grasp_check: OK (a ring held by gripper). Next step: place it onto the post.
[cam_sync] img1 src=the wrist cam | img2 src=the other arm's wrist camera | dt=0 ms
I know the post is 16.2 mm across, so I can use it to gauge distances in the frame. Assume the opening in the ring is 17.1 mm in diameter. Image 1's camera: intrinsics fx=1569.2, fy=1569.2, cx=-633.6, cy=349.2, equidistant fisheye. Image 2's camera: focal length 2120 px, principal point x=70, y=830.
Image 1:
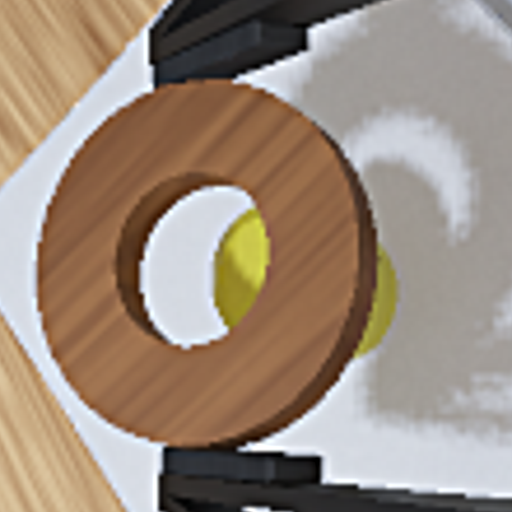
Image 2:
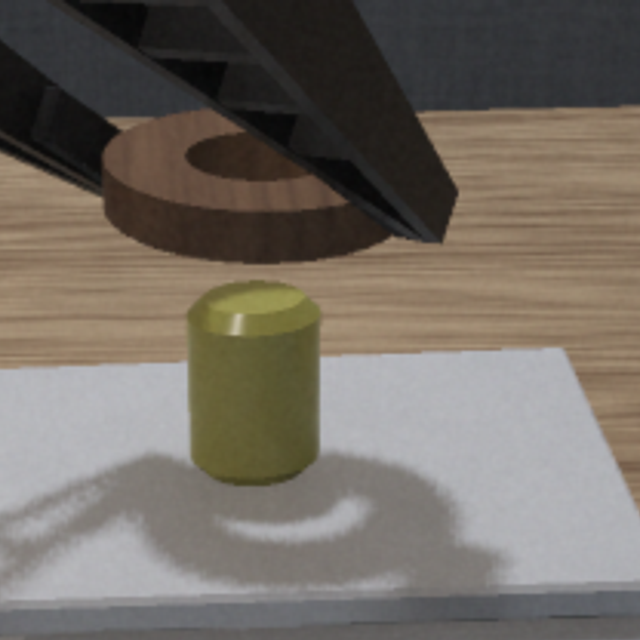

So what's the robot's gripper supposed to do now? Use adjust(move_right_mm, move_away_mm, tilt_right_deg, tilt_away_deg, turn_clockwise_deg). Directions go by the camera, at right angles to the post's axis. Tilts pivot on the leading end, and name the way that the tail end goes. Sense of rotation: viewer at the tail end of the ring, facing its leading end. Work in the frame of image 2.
adjust(-0.4, -1.9, -3, 4, 0)
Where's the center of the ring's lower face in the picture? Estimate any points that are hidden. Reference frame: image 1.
x=214, y=270
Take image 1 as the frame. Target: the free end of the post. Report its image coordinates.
x=268, y=273
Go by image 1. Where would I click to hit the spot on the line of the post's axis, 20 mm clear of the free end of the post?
x=186, y=249
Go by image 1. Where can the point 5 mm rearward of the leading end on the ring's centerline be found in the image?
x=194, y=260
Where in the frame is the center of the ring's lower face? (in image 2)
x=256, y=207
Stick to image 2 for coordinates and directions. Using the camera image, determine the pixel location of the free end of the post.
x=253, y=296
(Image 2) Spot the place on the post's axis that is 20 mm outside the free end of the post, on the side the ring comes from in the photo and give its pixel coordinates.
x=252, y=126
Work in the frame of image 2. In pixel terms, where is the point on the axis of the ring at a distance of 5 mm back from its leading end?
x=258, y=165
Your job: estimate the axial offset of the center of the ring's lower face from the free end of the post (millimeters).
10.2
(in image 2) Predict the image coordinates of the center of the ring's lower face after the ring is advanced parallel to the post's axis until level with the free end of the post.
x=256, y=291
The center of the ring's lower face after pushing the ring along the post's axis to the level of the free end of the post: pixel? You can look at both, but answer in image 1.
x=254, y=281
